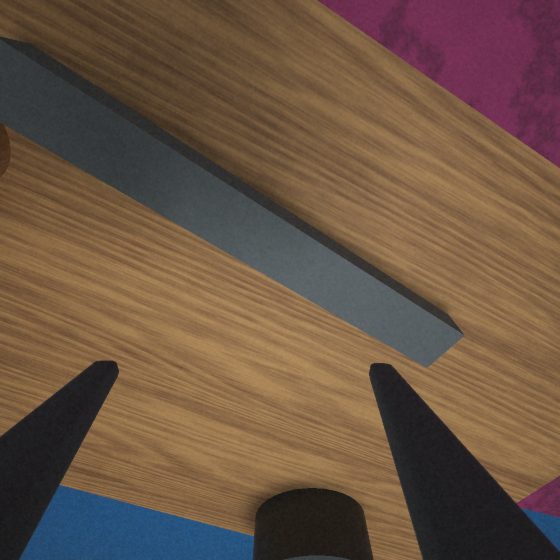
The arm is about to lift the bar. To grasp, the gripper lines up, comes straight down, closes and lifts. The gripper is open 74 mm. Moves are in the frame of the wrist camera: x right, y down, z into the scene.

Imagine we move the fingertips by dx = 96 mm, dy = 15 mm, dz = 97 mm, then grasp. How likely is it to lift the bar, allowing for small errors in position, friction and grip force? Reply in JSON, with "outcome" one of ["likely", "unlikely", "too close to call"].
{"outcome": "unlikely"}

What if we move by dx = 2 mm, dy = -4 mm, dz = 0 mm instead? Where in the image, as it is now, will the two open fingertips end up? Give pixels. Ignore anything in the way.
(125, 352) and (376, 355)

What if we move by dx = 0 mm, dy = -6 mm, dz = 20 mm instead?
(146, 336) and (353, 338)

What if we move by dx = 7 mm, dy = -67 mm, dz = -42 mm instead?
(36, 31) and (483, 37)

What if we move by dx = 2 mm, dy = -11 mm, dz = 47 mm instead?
(174, 313) and (343, 315)
